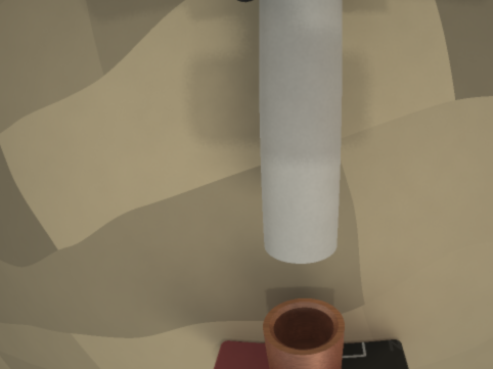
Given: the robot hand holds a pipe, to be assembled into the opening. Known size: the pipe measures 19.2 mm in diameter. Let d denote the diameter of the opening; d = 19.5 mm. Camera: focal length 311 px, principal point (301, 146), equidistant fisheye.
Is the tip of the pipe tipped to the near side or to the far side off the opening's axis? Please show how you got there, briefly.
If it were straight, the pipe would be seen about 58° from end-on
It's seen about 60° from end-on
Its rear end leans 60 - 58 = 2° to the far side, so its tip points to the near side
=> near side
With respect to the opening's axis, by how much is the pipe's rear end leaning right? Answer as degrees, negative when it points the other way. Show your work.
Tip at (300, 244)
50 mm back along its center line: (300, 46)
If it were straight, that would be at (294, 45)
The difference has a component of 6.4 px right
At about 4.39 px/mm, that's 6.4 / 4.39 = 1.5 mm
Its rear end leans asin(1.5 / 50) = 2° that way, so its tip points left
=> 2
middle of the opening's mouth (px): (303, 324)
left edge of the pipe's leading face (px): (264, 243)
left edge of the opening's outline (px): (273, 324)
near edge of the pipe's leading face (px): (301, 263)
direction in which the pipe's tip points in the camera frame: [0.00, 0.98, 0.20]
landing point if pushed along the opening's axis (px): (303, 326)
